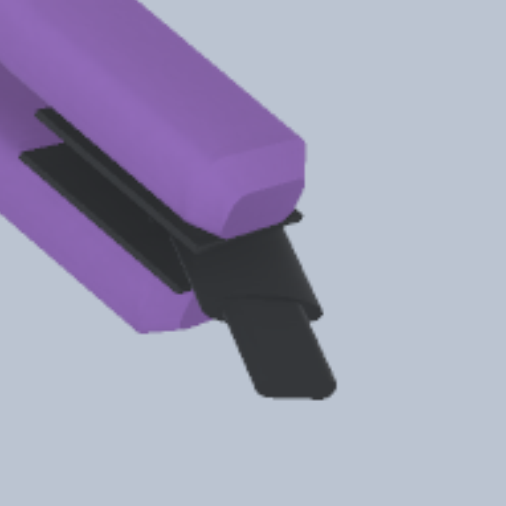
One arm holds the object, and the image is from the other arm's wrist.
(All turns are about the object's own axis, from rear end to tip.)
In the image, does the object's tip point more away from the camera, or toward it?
toward
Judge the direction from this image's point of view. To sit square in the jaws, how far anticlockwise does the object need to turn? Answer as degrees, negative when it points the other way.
-7
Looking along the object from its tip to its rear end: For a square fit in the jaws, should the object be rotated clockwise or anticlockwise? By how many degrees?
clockwise, 7 degrees
